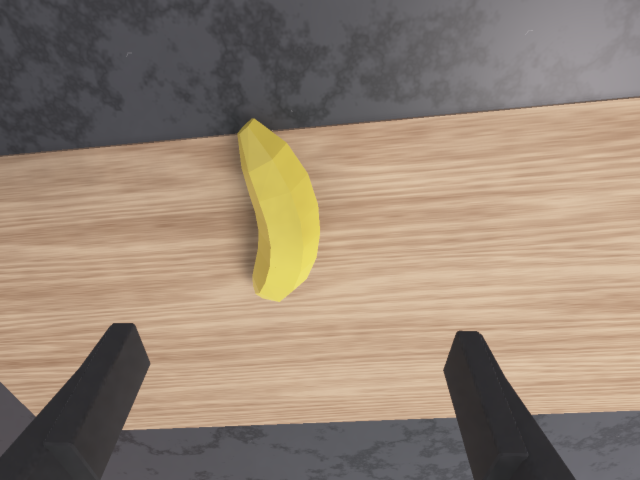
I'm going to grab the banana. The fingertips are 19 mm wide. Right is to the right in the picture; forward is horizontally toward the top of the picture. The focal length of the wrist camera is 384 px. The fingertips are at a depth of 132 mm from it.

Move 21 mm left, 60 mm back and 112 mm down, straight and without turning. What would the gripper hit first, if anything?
The table

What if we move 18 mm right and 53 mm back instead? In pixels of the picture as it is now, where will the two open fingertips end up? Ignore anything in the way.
[220, 424] and [466, 429]

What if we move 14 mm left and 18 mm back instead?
[119, 375] and [400, 381]
